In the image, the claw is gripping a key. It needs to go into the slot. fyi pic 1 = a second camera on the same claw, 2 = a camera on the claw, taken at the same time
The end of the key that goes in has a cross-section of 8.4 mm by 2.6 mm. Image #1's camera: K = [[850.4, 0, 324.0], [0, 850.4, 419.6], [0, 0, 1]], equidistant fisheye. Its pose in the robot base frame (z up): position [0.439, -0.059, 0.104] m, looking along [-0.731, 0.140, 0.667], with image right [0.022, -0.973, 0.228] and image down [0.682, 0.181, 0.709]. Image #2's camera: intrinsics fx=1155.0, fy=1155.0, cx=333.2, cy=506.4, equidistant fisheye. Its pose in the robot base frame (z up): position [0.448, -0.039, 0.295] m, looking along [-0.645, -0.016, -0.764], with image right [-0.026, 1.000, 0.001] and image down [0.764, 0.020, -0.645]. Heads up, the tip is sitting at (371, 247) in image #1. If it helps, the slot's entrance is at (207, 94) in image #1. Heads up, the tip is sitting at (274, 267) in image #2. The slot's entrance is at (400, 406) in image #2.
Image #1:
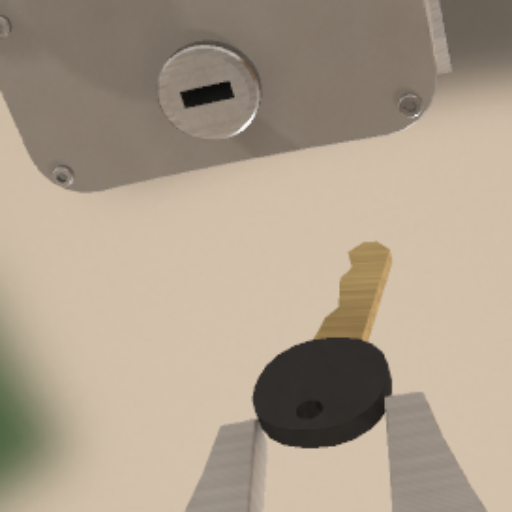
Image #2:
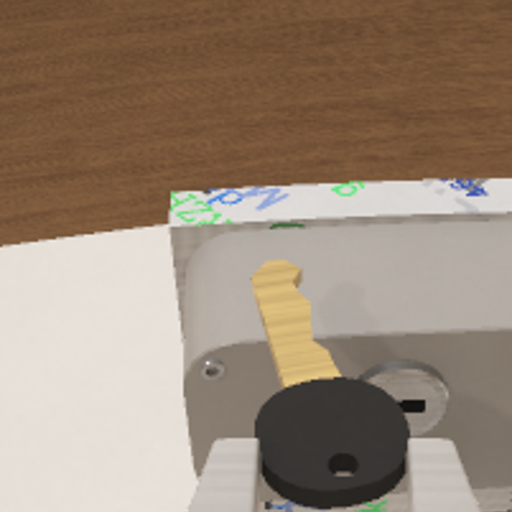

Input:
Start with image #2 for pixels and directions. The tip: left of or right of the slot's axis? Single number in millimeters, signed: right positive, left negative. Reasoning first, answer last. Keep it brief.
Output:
Tip at (274, 267), slot at (400, 406)
Gap along the axis ≈ 2.1 mm
Pushed straight in, it lands at (274, 259)
Its miss has a component of 106.4 px left
Scale that way ≈ 6.02 px/mm
Offset = 106.4 / 6.02 = 17.7 mm
So: -17.7
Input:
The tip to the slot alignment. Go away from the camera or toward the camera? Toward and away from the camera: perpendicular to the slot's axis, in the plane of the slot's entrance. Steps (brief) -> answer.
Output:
Image #2: tip at (274, 267), slot at (400, 406)
Image #1: tip at (371, 247), slot at (207, 94)
Let g be the gap along the axis, d the offset away from image #2's camera, and s the offset to the right in image #2
s ≈ -17.7 mm
In image #2 it looks -24.6 mm out along the axis: 0.71 g + 0.7 d + 0.04 s = -24.6
In image #1 it looks 11.1 mm out along the axis: 0.43 g - 0.61 d + 0.67 s = 11.1
Solving: g = 2.0 mm, d = -36.2 mm
So: Away
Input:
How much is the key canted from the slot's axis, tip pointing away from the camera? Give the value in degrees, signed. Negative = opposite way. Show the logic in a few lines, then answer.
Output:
If it were straight, the key would be seen about 38° from end-on
It's seen about 39° from end-on
Its rear end leans 39 - 38 = 1° away from the camera, so its tip points toward the camera
So: -1
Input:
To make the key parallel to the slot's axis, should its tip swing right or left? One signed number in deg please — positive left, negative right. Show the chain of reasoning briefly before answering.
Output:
Tip at (274, 267)
30 mm back along its center line: (318, 399)
If it were straight, that would be at (283, 402)
The difference has a component of 34.6 px right
At about 7.35 px/mm, that's 34.6 / 7.35 = 4.7 mm
Its rear end leans asin(4.7 / 30) = 9° that way, so its tip points left
So: -9
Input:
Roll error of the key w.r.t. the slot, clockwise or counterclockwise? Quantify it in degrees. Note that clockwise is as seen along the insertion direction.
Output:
0°
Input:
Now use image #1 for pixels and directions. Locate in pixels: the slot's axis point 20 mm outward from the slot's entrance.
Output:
(180, 145)
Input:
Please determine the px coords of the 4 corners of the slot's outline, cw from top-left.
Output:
(179, 92), (229, 80), (234, 97), (185, 108)
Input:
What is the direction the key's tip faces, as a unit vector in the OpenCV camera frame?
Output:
[0.23, -0.70, 0.67]
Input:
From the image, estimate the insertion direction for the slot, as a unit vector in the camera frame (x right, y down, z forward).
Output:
[0.08, -0.70, 0.71]
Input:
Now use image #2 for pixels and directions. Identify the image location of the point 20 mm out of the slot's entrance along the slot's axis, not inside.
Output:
(414, 491)
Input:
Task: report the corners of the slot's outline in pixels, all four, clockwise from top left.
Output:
(375, 401), (425, 399), (424, 412), (375, 414)
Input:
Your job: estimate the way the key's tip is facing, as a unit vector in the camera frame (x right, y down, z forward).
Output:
[-0.23, -0.75, 0.62]
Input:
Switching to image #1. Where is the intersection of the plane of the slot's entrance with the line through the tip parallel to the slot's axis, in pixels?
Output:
(372, 241)
